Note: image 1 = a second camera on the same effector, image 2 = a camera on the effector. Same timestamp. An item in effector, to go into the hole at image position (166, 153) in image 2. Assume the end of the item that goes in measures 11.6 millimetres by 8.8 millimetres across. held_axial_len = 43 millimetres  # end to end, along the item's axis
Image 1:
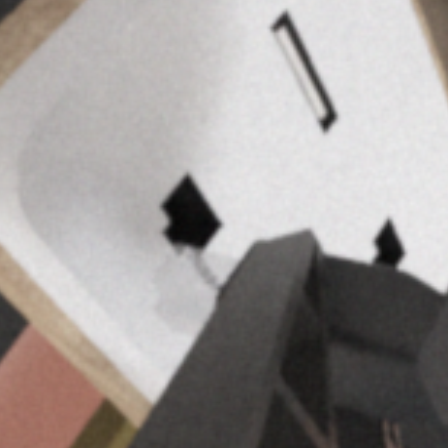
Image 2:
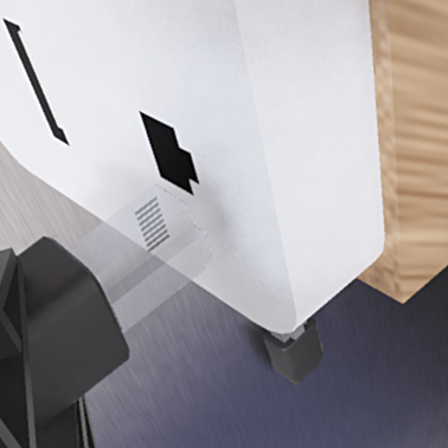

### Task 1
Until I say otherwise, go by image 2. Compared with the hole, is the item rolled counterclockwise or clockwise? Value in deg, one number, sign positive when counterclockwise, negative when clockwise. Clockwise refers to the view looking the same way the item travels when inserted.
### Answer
-0.8

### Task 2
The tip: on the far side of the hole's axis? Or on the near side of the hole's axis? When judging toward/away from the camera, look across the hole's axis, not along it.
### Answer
Near side

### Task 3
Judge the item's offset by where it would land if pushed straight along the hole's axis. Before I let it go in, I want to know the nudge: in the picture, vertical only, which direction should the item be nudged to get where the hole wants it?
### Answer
Up

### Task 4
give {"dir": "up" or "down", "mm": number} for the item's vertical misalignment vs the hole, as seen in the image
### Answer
{"dir": "down", "mm": 8.7}

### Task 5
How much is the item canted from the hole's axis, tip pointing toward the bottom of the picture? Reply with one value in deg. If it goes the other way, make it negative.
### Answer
1.5

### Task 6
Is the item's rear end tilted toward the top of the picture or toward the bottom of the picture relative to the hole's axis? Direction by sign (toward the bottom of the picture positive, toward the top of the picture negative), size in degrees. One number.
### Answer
-1.5

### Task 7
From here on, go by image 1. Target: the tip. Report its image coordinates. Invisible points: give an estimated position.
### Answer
x=181, y=287

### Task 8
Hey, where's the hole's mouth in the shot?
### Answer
x=192, y=215

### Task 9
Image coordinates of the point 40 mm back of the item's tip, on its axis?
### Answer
x=428, y=357

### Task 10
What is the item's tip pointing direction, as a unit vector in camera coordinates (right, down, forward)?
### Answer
[-0.78, -0.23, 0.58]

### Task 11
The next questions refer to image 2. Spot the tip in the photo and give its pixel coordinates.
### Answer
x=182, y=225

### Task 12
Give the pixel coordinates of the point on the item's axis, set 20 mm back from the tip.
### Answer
x=59, y=320

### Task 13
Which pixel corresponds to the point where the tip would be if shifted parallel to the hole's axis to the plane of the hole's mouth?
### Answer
x=228, y=187

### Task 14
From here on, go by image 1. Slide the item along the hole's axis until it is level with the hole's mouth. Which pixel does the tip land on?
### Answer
x=145, y=275

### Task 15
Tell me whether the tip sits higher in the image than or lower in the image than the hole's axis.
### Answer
Lower

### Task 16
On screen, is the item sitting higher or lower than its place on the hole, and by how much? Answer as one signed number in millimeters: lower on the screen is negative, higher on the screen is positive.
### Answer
-10.5 mm
